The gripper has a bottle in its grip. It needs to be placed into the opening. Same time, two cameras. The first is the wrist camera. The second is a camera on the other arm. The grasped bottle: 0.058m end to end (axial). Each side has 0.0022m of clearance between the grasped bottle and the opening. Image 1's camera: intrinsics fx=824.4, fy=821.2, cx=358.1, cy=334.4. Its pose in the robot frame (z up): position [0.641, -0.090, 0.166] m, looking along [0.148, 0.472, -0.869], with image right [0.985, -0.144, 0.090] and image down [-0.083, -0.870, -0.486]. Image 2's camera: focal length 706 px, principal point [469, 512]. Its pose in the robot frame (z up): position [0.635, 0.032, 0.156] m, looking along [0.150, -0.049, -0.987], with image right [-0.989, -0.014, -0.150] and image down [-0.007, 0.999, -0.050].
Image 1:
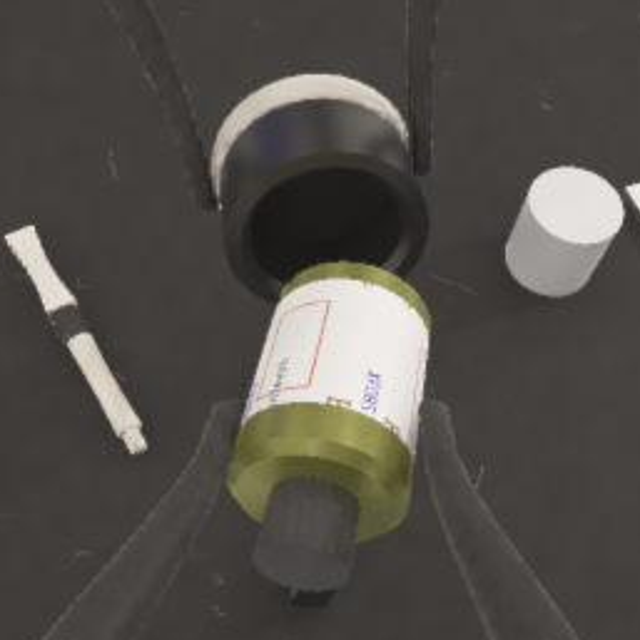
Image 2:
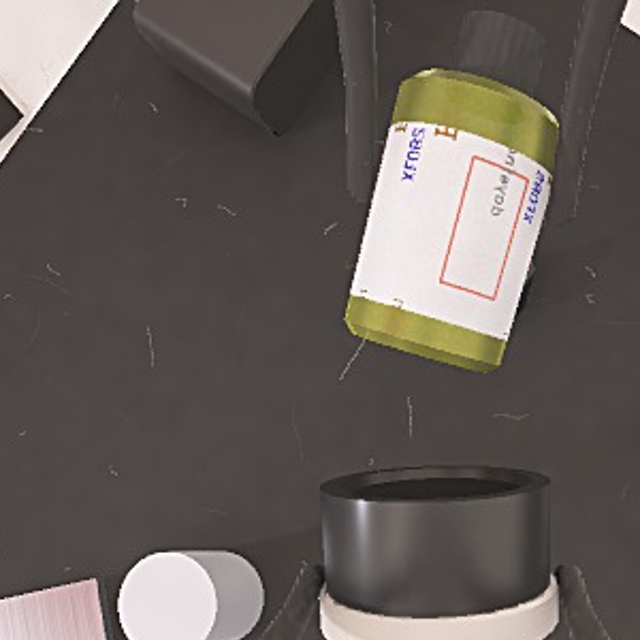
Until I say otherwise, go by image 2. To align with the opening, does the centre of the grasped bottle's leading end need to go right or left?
right
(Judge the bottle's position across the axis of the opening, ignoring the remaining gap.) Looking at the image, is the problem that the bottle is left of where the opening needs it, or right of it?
It's left of it.
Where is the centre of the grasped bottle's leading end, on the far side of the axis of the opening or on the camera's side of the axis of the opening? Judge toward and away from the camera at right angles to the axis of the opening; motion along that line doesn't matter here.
camera's side
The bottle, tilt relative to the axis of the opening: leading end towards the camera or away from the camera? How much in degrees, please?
away, 3 degrees
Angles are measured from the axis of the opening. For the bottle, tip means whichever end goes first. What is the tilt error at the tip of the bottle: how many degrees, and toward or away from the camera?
3° away from the camera
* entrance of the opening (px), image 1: [328, 239]
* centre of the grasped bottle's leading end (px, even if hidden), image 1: [354, 313]
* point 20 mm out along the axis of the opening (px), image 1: [341, 299]
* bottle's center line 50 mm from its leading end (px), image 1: [310, 525]
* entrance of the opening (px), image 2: [435, 481]
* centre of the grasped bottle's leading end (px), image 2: [420, 352]
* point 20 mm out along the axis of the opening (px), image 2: [432, 382]
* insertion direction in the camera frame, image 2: [0.02, 0.98, 0.20]
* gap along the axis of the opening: 26 mm
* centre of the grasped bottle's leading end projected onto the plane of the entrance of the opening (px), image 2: [425, 482]
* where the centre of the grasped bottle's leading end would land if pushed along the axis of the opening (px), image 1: [336, 233]
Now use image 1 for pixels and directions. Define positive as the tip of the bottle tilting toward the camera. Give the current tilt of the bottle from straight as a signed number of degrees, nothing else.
-3
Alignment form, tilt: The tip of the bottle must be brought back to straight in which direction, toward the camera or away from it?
The tip must be brought back 3° toward the camera.
